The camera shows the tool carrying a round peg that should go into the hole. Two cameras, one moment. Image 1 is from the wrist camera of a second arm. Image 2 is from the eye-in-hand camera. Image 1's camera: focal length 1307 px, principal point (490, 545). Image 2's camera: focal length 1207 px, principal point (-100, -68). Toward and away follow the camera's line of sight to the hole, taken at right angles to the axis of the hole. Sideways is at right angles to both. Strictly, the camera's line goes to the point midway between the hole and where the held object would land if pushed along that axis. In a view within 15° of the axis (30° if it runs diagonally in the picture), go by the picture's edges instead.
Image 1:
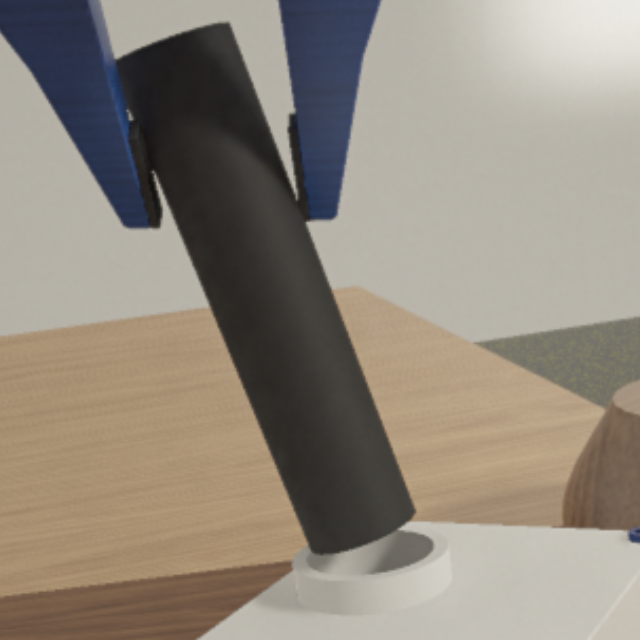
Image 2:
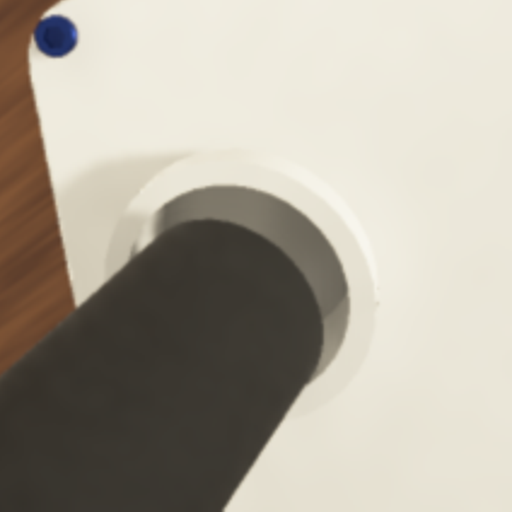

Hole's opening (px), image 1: (370, 551)
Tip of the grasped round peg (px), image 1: (363, 529)
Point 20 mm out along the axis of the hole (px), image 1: (359, 468)
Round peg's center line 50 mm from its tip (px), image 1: (280, 320)
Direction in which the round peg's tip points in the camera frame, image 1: [0.33, 0.89, 0.31]
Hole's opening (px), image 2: (234, 292)
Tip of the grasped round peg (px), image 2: (224, 312)
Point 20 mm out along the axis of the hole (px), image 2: (211, 344)
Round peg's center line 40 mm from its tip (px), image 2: (89, 468)
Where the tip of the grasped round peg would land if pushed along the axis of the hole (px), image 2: (230, 299)
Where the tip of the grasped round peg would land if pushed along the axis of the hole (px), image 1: (366, 553)
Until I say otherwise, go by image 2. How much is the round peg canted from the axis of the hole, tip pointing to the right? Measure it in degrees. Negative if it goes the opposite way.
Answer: 8
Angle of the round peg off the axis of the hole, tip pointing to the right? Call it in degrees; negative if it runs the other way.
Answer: 8
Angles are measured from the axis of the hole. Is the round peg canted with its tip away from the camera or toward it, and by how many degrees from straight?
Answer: Tip toward the camera, 11°
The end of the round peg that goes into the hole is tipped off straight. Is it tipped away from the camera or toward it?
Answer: toward
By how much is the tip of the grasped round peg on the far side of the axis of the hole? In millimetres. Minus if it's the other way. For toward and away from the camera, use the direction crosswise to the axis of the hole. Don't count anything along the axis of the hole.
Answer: 1.1
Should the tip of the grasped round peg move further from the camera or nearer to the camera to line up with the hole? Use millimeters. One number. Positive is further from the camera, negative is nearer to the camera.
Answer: -1.1
